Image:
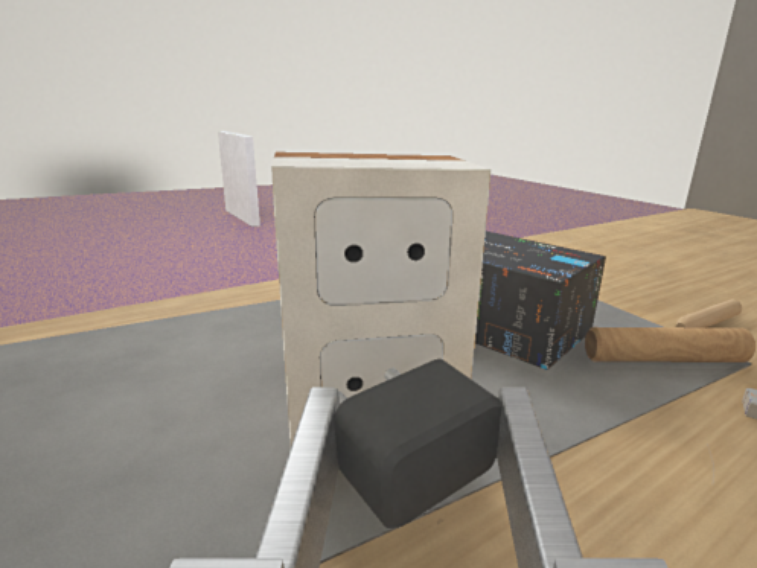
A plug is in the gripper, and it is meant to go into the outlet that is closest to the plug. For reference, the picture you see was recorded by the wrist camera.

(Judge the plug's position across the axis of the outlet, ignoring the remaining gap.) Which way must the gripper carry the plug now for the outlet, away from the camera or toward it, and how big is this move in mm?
Away from the camera, 9.6 mm.
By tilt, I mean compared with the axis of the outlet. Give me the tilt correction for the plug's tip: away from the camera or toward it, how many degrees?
Away from the camera, 9°
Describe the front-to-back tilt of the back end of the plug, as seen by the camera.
Leaning away from the camera
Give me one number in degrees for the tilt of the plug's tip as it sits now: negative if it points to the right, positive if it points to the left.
+22°
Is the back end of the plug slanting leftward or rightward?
It slants rightward.
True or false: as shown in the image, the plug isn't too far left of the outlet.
False
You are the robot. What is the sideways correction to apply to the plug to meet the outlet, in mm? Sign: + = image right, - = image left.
+6.3 mm
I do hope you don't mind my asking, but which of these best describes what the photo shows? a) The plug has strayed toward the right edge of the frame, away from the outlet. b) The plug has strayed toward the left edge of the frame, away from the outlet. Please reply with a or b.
b
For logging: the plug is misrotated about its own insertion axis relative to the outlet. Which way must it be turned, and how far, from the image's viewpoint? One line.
clockwise 4 degrees
